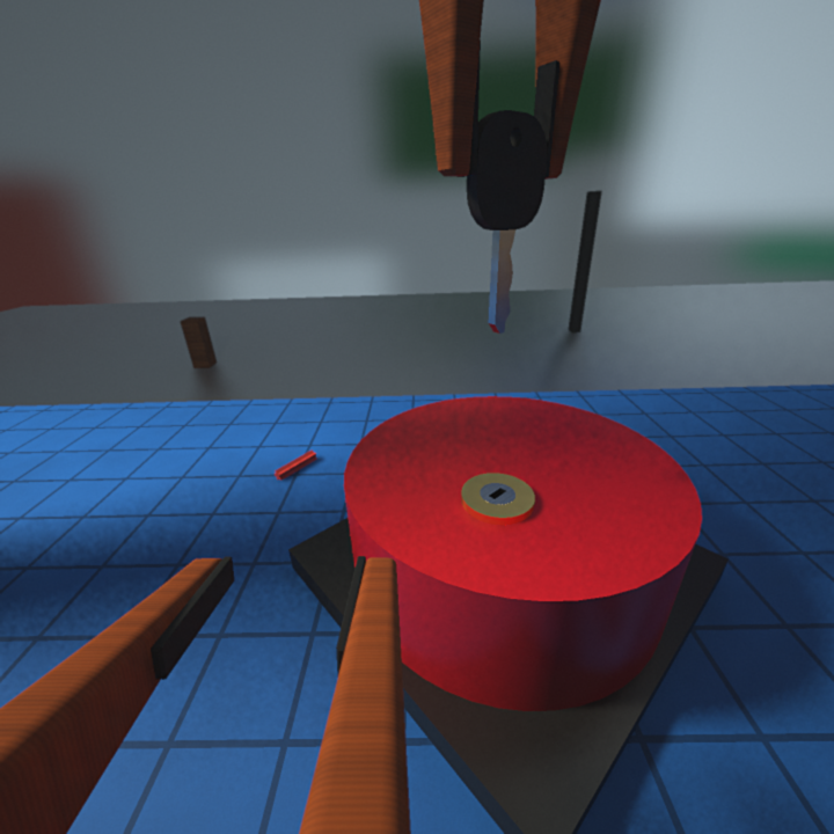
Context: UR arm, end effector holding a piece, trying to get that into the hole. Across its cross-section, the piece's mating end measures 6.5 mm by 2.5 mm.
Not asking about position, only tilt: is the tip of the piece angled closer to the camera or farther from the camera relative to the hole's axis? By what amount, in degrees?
0°
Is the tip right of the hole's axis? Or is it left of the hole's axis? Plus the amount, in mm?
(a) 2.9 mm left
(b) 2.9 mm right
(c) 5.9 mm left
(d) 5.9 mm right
a
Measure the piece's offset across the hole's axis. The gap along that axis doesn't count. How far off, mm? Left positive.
2.9 mm
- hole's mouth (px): (497,493)
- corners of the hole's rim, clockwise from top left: (488,495), (500,487), (507,491), (494,499)
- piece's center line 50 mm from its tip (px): (511,123)
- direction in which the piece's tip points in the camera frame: [0.03, 0.89, 0.45]
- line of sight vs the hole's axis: 53°
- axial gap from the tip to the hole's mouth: 58.2 mm
